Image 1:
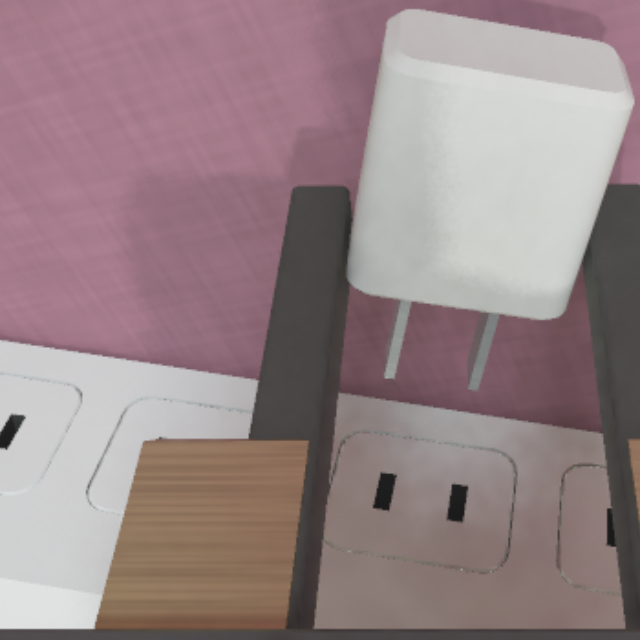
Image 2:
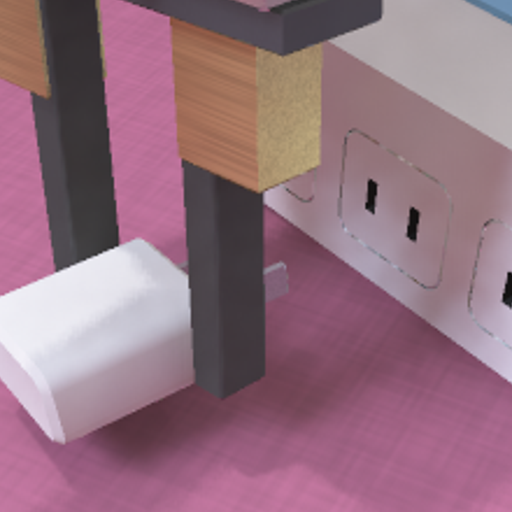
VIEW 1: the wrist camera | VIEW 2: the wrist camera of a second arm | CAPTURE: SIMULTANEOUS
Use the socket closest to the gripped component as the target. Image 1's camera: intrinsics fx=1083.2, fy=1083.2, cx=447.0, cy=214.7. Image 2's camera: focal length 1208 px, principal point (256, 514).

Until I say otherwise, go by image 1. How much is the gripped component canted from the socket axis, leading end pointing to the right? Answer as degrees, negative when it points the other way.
-6.2
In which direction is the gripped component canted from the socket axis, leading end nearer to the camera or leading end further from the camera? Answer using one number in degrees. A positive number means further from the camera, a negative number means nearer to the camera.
-4.2
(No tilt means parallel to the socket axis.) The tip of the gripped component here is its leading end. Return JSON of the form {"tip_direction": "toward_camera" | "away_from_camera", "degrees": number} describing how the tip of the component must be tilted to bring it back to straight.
{"tip_direction": "away_from_camera", "degrees": 4.2}
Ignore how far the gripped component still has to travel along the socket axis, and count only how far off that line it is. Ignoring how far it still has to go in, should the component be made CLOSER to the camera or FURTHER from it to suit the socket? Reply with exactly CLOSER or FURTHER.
FURTHER
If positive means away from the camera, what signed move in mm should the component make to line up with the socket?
+1.8 mm
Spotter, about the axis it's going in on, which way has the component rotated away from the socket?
Counterclockwise
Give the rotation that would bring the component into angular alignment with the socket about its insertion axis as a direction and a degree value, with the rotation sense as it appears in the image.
clockwise 7.2 deg
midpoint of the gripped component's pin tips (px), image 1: (430, 371)
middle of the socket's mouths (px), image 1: (421, 496)
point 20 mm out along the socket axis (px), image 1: (428, 421)
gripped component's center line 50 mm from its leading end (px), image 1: (502, 84)
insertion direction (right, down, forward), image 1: [-0.08, 0.77, 0.63]
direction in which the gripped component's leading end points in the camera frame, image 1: [-0.19, 0.80, 0.57]
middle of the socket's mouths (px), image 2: (392, 210)
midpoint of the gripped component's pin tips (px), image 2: (268, 262)
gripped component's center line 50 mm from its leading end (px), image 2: (39, 366)
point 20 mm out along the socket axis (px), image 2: (319, 244)
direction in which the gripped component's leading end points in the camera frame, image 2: [0.84, -0.44, 0.32]
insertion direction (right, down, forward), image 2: [0.78, -0.45, 0.43]
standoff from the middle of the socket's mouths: 33.6 mm
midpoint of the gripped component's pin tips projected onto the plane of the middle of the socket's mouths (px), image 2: (394, 203)
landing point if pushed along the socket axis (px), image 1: (417, 505)
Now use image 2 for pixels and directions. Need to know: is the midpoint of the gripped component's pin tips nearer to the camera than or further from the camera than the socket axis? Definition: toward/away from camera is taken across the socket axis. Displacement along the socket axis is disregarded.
nearer
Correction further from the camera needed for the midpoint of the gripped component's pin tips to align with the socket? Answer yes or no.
yes
